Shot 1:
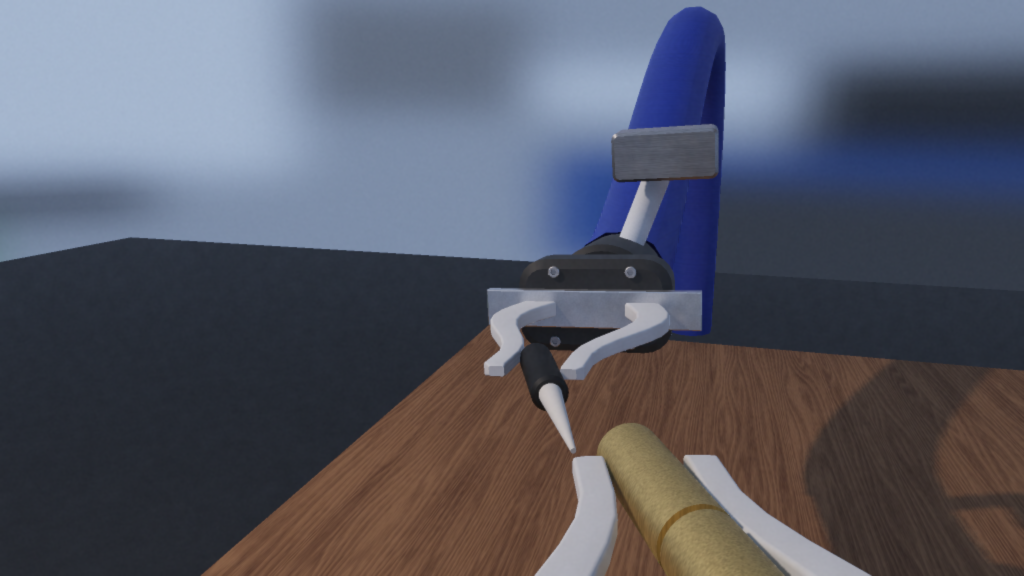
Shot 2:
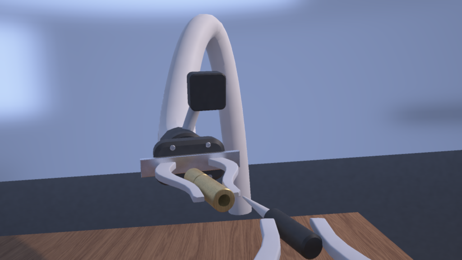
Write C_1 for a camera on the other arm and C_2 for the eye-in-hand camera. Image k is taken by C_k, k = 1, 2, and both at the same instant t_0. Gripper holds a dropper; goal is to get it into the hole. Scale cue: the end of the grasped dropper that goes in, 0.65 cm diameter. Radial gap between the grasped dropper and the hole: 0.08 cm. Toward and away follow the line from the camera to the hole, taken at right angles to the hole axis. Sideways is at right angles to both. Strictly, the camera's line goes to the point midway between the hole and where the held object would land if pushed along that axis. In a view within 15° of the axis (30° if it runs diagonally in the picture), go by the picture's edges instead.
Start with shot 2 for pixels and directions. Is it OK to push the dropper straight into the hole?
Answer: No. Swing the dropper's tail end 3 degrees away from the viewer, pivoting on its leading end. Move the dropper 8 mm toward the bottom of the picture and 9 mm toward the viewer. Then guide it straight in.
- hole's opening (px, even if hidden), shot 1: x=627, y=453
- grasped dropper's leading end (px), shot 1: x=573, y=450
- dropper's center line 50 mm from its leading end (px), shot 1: x=544, y=381
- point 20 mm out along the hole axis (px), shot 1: x=603, y=422
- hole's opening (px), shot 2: x=224, y=200
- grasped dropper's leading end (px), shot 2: x=243, y=196
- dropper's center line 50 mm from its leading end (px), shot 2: x=283, y=226
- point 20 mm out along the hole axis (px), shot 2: x=238, y=211
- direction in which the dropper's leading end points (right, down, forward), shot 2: [-0.35, -0.09, 0.93]
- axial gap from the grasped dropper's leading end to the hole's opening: 2 mm
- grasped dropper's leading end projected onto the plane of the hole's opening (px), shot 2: x=242, y=196
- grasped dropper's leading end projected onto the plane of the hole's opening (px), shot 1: x=575, y=454
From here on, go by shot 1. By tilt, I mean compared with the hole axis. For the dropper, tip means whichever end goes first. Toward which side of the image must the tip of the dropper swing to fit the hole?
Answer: Right
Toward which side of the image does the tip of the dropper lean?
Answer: Left
